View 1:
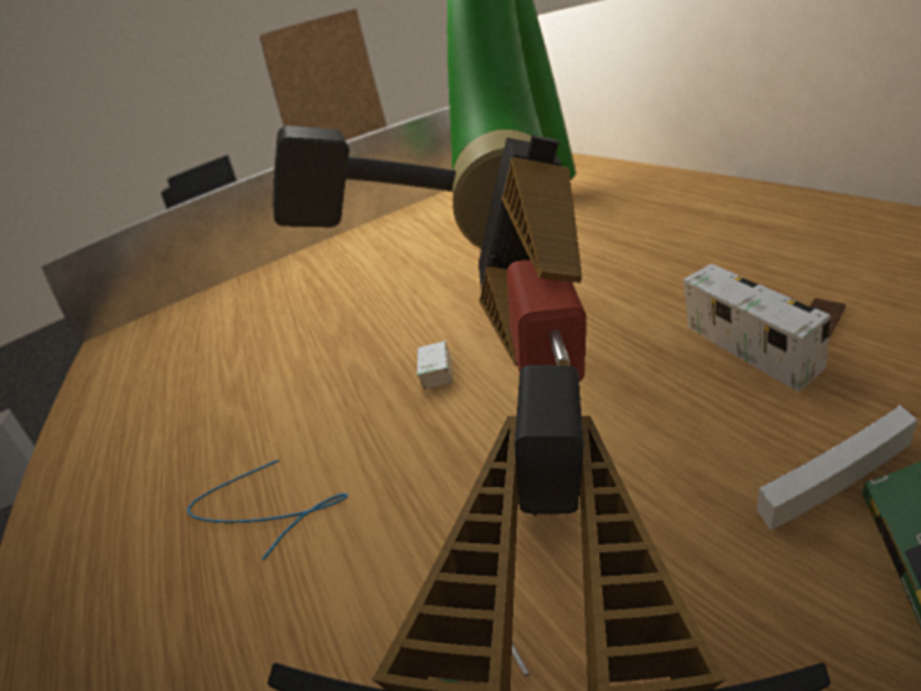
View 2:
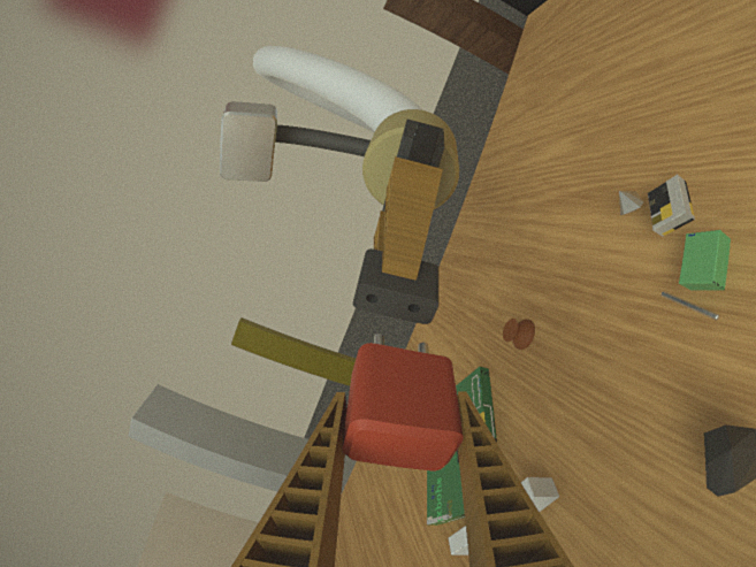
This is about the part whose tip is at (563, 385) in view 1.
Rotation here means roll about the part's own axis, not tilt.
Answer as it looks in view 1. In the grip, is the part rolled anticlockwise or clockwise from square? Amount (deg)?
anticlockwise, 15°
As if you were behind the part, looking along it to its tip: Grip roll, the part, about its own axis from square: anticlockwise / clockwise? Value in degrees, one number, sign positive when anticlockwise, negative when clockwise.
-15
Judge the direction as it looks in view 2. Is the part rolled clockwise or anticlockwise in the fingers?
clockwise
